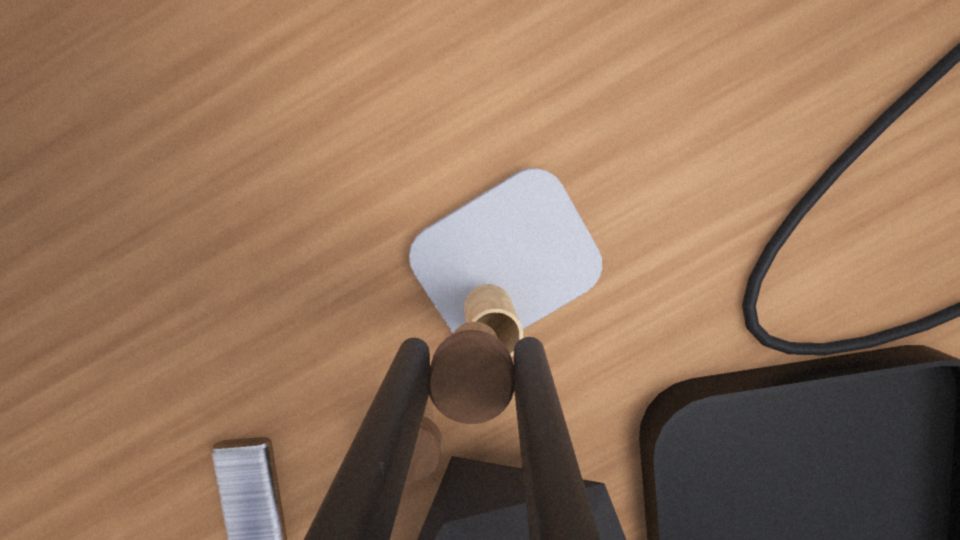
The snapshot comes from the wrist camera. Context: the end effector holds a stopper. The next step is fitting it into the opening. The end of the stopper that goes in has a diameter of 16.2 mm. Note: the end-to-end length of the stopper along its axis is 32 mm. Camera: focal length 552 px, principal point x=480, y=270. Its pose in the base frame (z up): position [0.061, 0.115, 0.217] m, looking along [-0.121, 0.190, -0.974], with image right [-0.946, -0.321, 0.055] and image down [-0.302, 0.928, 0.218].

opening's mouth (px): x=495, y=335
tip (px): x=474, y=345
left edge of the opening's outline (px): x=470, y=340
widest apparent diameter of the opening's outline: 49 px
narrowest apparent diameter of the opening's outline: 46 px
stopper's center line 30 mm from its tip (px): x=471, y=382
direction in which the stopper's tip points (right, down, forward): [0.02, -0.19, 0.98]
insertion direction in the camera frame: [-0.06, -0.22, 0.97]
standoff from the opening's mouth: 13.5 mm
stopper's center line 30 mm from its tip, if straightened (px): x=479, y=385
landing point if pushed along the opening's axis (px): x=472, y=331
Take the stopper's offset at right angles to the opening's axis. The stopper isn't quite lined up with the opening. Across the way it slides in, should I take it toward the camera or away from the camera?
away
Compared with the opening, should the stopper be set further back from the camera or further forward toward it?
Further back
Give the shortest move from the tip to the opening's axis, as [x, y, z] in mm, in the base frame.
[-7.8, -0.7, 0.0]
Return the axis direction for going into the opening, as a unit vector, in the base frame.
[0.00, 0.00, -1.00]
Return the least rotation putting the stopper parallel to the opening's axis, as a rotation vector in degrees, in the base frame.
[0, -5, 0]
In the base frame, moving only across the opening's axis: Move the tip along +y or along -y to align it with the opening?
-y
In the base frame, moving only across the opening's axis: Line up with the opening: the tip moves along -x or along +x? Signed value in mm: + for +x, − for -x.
-7.8
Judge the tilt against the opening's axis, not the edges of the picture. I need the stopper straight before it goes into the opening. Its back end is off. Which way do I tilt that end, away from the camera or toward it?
Away from the camera.
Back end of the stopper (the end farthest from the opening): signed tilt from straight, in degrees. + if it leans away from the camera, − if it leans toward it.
-3°
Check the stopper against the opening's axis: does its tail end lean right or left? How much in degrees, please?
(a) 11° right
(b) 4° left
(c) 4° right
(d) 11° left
b
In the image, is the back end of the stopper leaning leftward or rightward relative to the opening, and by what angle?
Leftward, 4°
